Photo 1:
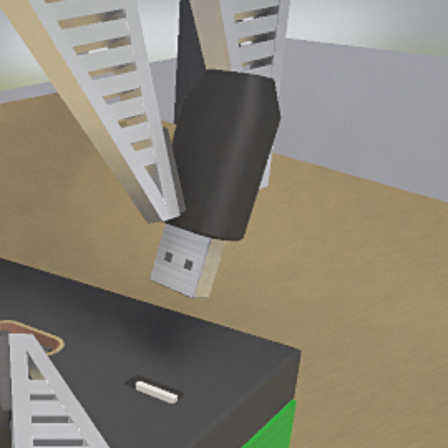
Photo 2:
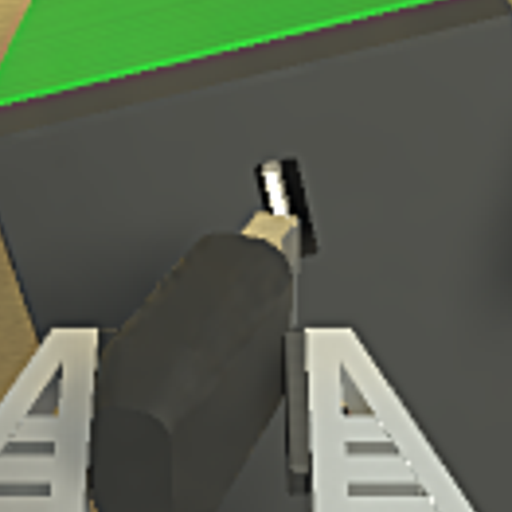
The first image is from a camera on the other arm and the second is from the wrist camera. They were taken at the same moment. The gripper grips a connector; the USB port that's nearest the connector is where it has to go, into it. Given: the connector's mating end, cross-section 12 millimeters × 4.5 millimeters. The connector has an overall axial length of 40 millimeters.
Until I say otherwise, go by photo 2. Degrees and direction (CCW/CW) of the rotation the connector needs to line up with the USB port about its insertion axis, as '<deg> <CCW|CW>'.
14 CCW

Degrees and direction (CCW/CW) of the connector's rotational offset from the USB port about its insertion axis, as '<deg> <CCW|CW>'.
14 CW

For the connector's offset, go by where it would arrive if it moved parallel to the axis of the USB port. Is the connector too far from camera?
No

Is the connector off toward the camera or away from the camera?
toward the camera

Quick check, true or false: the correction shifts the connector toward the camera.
False

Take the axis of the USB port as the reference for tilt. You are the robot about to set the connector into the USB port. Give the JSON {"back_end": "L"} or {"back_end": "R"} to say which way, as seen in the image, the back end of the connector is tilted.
{"back_end": "L"}

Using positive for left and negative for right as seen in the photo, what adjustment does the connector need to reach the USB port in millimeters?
-1.6 mm

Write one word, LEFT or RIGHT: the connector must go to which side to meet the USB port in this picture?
RIGHT
